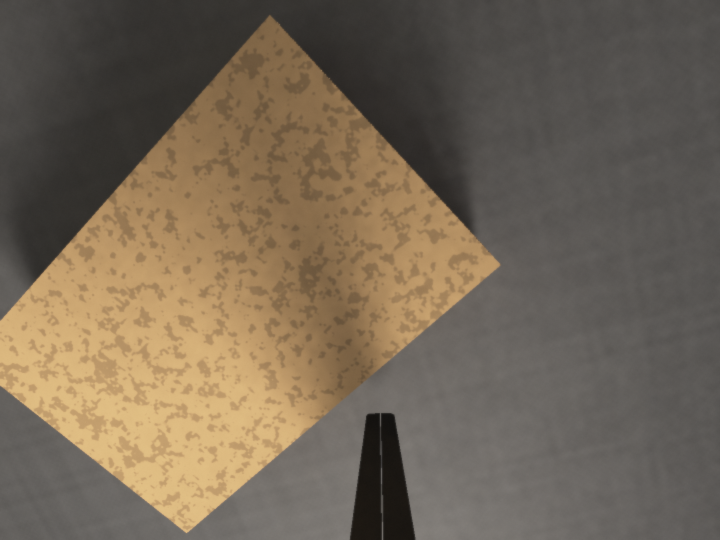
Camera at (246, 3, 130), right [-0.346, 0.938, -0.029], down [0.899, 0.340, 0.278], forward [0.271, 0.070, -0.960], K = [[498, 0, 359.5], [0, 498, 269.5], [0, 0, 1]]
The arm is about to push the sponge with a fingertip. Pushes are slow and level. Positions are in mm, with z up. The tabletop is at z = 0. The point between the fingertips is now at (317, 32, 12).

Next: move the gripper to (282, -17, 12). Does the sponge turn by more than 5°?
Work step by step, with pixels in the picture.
The push goes from (380, 423) to (242, 241).
In the picture, it goes mostly up.
The center of mass is at (238, 293). Projected to the push's height, it's at (241, 290).
The push's line passes right of the center of mass.
Pushing up, right of the center of mass, turns it counterclockwise.
Answer: Yes.
